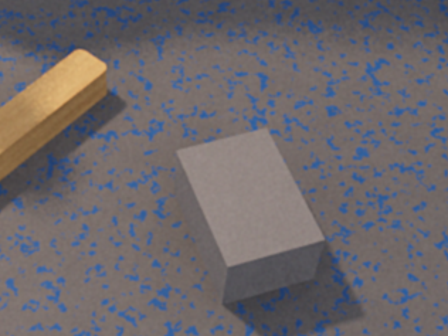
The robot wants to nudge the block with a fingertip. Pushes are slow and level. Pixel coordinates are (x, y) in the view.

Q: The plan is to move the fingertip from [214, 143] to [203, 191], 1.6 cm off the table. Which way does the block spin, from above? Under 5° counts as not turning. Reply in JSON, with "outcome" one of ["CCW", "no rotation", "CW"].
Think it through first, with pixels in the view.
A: In the view, it goes mostly down.
The center of mass is at [244, 214].
The push's line passes left of the center of mass.
Pushing down, left of the center of mass, turns it counterclockwise.
Answer: {"outcome": "CCW"}
